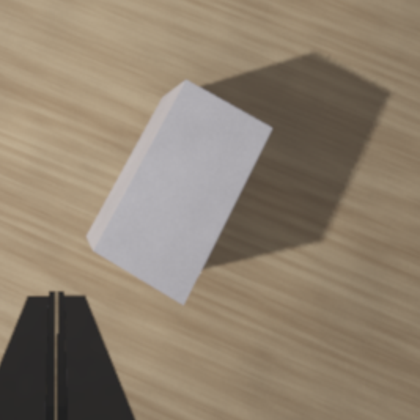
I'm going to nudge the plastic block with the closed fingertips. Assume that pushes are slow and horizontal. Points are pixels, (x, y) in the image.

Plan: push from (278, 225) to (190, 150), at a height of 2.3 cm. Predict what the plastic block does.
It slides, and turns counterclockwise by about 25° (seen from above).
